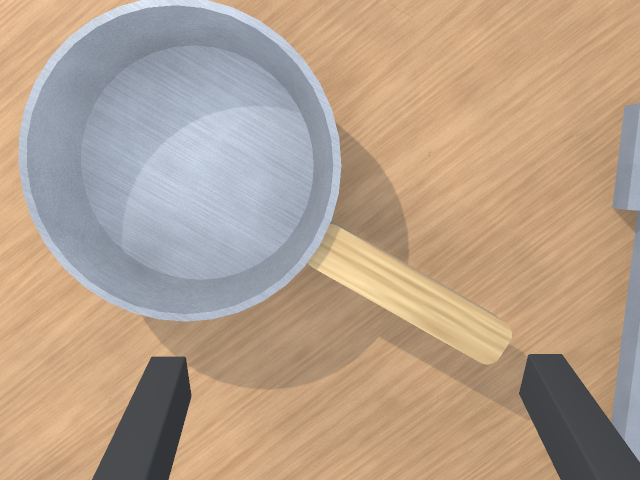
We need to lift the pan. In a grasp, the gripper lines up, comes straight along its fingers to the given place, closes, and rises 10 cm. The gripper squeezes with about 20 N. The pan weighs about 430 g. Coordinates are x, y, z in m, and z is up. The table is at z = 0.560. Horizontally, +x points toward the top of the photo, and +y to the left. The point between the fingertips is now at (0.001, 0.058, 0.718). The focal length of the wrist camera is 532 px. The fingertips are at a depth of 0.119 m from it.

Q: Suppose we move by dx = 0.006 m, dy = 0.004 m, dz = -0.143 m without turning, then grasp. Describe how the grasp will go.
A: A finger hits the pan on the way in.

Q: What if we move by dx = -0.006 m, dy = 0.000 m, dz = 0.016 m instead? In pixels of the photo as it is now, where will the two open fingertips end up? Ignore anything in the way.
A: (170, 438) and (554, 435)

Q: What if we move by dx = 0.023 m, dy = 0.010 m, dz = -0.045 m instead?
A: (188, 245) and (436, 244)
